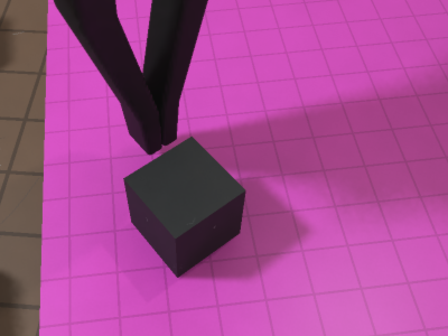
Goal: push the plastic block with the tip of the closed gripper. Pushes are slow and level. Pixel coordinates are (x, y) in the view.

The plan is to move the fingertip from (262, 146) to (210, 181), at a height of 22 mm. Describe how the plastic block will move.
It slides along with almost no turn.

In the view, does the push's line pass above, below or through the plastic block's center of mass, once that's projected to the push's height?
Through it

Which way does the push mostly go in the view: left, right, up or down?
left
